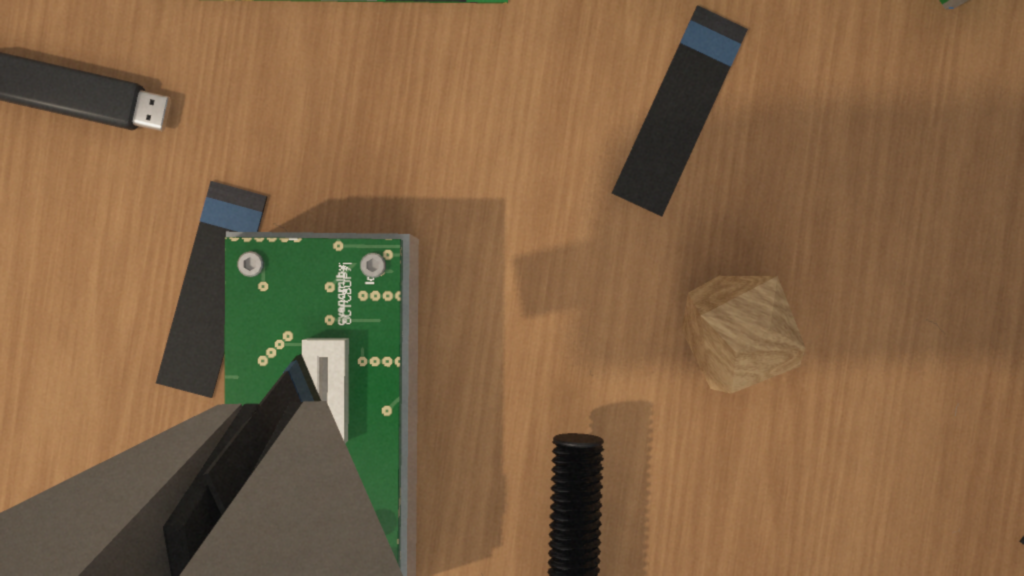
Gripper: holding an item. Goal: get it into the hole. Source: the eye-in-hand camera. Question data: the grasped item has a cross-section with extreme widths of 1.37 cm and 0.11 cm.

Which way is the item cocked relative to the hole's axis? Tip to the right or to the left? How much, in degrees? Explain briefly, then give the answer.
Tip at (313, 389)
10 mm back along its center line: (301, 408)
If it were straight, that would be at (300, 397)
The difference has a component of 1.2 px to the right
At about 6.04 px/mm, that's 1.2 / 6.04 = 0.2 mm
Its rear end leans asin(0.2 / 10) = 1° that way, so its tip points to the left
=> left, 1°

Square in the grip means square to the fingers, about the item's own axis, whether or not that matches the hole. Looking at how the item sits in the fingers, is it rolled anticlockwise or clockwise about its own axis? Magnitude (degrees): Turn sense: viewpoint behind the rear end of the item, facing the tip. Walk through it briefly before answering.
Across its tip, its midline runs from (298, 354) to (327, 423)
Square in the fingers, that would run from (310, 352) to (316, 425)
So it's rolled about 18° anticlockwise
=> anticlockwise, 18°

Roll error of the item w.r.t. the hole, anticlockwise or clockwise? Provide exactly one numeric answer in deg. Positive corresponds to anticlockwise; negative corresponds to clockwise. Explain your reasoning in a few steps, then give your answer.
Across its tip, its midline runs from (298, 354) to (327, 423)
Matched to the hole, that would run from (312, 352) to (314, 425)
So it's rolled about 20° anticlockwise
=> 20

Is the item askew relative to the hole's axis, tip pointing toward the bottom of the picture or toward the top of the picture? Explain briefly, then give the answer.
Tip at (313, 389)
10 mm back along its center line: (301, 408)
If it were straight, that would be at (300, 397)
The difference has a component of 10.6 px toward the bottom of the picture
At about 5.98 px/mm, that's 10.6 / 5.98 = 1.8 mm
Its rear end leans asin(1.8 / 10) = 10° that way, so its tip points toward the top of the picture
=> up

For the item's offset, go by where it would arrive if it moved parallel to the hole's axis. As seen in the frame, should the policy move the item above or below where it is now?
Below

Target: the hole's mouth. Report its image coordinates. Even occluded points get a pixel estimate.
(322, 392)

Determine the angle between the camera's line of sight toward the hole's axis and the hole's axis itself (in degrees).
14°

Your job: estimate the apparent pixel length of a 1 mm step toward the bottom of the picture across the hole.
5.0

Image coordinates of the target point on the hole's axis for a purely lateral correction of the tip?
(304, 405)

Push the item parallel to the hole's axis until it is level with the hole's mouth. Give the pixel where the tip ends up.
(330, 378)
